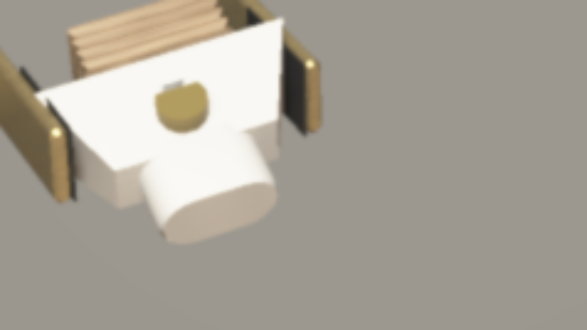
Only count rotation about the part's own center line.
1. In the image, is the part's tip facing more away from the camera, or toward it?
Toward
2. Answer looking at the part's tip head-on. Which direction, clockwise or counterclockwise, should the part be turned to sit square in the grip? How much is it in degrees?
Clockwise, 8°
